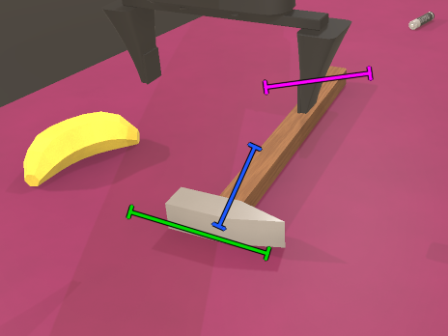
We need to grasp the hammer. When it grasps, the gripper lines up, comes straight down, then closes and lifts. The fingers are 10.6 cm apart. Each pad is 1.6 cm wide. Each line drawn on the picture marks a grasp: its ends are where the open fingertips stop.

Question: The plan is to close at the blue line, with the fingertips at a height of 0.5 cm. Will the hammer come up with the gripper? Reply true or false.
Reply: false
